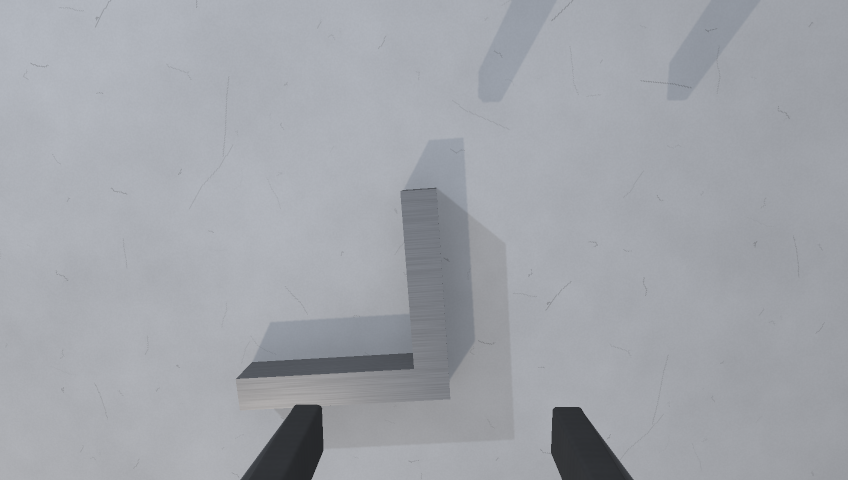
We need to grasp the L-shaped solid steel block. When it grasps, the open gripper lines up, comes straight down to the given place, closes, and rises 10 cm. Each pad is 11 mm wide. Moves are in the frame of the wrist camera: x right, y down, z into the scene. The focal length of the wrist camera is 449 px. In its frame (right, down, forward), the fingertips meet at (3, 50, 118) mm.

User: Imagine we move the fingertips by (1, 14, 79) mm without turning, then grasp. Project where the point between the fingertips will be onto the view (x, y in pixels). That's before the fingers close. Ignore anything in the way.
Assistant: (433, 386)

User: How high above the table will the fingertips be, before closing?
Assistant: 8 mm

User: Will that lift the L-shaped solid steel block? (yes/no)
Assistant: no
